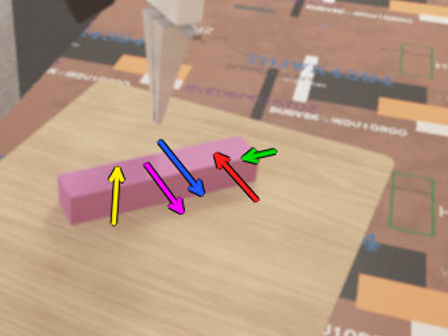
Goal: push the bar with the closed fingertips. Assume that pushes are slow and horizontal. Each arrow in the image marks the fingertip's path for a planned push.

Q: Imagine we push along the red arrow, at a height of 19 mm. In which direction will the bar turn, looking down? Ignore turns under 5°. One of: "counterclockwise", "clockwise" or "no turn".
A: counterclockwise
